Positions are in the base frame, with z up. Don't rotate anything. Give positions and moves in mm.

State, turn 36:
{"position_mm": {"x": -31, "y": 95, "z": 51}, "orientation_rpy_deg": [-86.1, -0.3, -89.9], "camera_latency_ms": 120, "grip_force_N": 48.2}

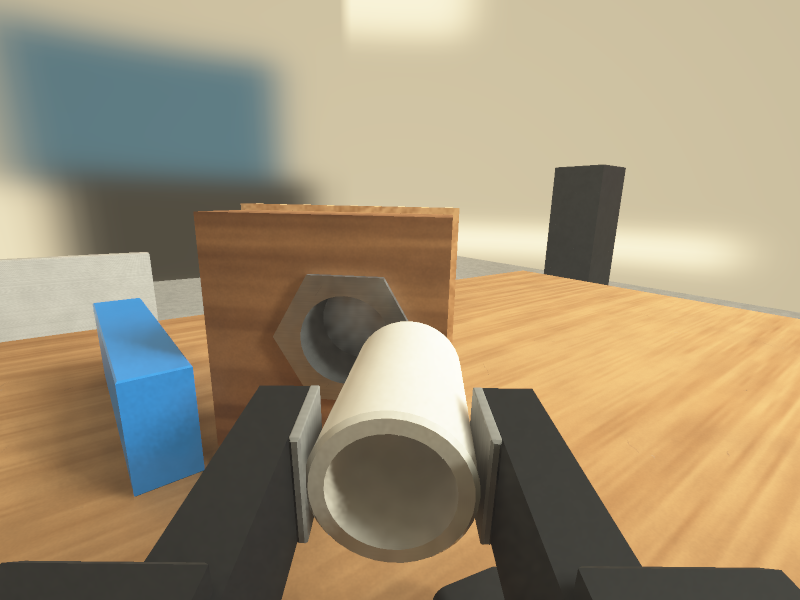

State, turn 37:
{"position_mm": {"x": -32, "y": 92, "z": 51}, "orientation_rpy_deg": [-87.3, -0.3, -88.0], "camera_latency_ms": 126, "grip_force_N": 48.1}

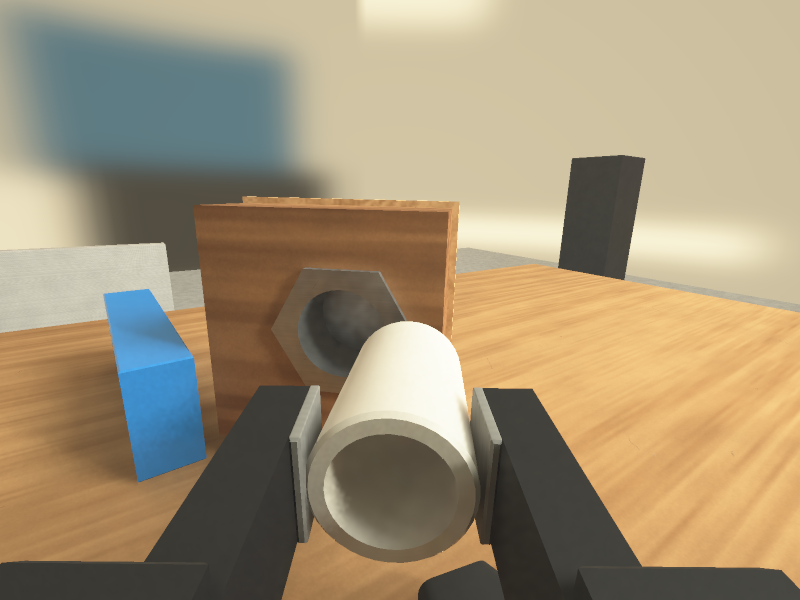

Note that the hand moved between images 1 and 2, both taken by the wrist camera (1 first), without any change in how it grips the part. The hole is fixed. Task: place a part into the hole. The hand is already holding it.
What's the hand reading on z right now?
51 mm
